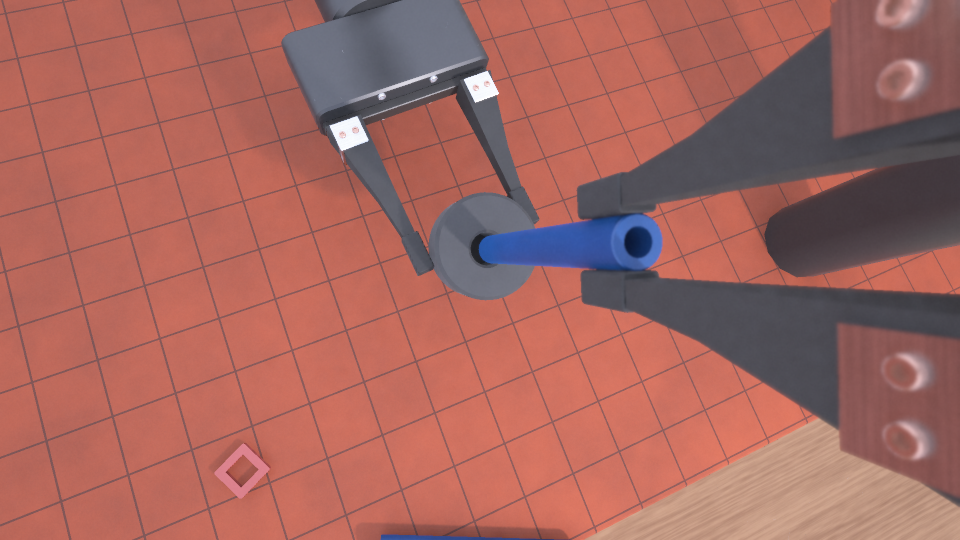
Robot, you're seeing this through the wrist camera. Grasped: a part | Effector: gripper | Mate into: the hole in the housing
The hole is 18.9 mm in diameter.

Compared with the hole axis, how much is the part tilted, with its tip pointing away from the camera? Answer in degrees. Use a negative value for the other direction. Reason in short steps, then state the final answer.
Tip at (492, 249)
50 mm back along its center line: (523, 247)
If it were straight, that would be at (523, 247)
The difference has a component of 0.1 px toward the camera
At about 2.11 px/mm, that's 0.1 / 2.11 = 0.0 mm
Its rear end leans asin(0.0 / 50) = 0° that way
=> 0
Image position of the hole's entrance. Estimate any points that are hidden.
(487, 248)
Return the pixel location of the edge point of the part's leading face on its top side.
(491, 235)
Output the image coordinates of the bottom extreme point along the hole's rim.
(488, 265)
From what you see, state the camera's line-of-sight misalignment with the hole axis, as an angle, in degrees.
16 degrees
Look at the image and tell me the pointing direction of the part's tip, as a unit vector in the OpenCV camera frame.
[-0.25, -0.03, 0.97]
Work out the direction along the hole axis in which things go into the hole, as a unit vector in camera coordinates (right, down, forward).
[-0.25, -0.03, 0.97]
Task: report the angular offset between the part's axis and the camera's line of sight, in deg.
16 degrees
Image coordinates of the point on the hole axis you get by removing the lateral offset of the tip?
(491, 248)
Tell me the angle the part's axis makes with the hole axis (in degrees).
0 degrees
